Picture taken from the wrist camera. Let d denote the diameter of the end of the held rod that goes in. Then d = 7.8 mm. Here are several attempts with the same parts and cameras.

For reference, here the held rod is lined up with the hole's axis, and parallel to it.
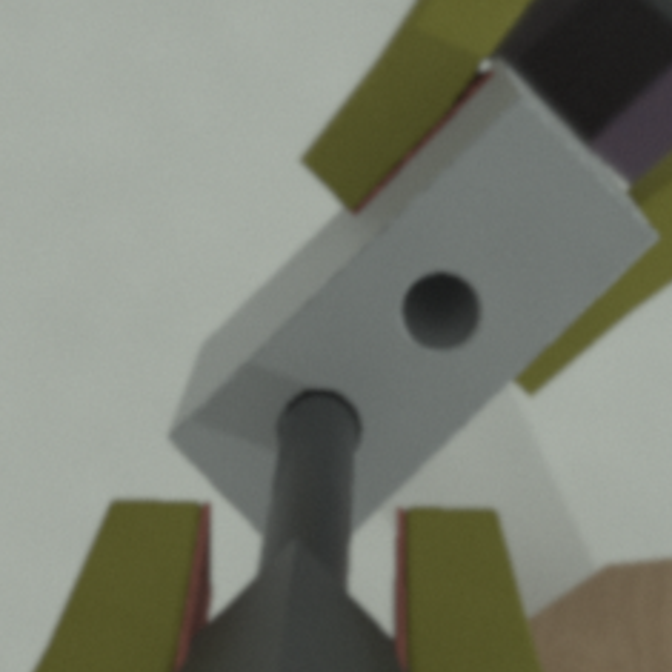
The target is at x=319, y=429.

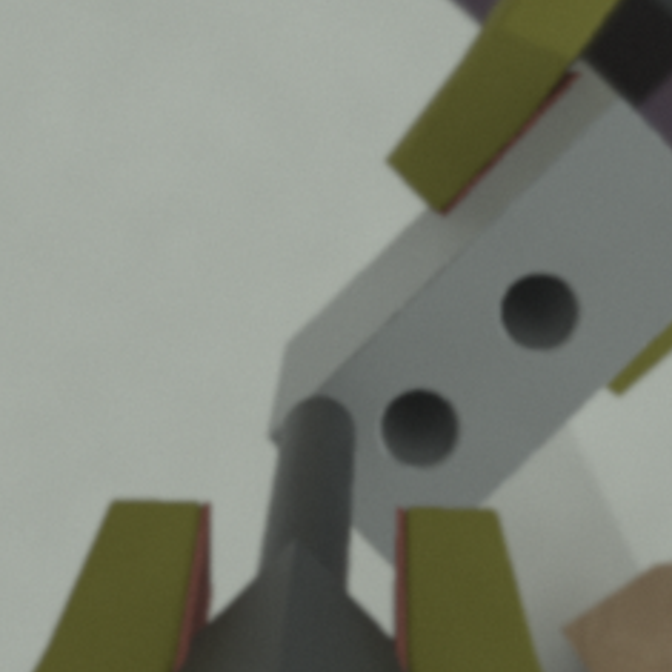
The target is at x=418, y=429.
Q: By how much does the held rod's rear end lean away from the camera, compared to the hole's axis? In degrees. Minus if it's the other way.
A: 0

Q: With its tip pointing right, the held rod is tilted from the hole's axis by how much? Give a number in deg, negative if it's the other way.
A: 0

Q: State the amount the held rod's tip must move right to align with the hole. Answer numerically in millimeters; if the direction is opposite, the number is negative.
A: 10.5

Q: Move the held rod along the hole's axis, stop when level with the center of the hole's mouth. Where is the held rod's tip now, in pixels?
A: x=319, y=426

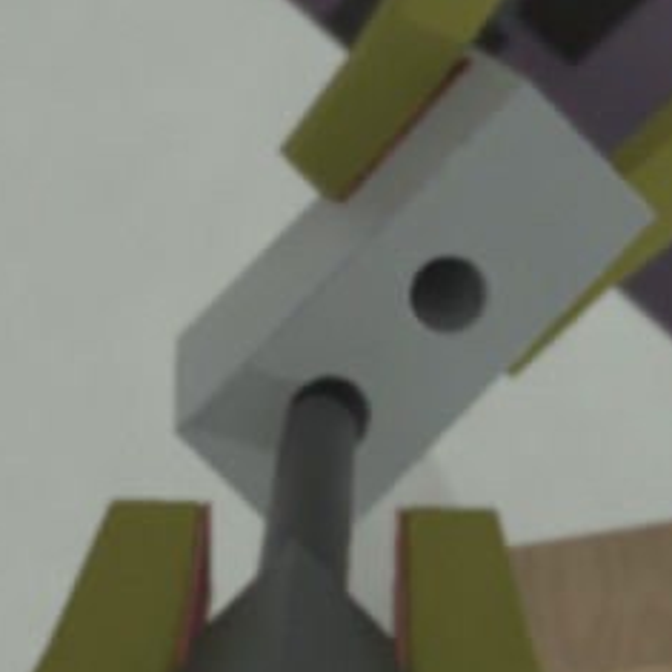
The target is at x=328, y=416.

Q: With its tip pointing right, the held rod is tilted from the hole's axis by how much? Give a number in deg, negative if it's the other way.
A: 7

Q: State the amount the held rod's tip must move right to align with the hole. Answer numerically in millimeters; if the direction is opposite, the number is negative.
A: 1.3

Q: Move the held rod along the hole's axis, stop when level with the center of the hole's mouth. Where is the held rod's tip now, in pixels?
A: x=318, y=428
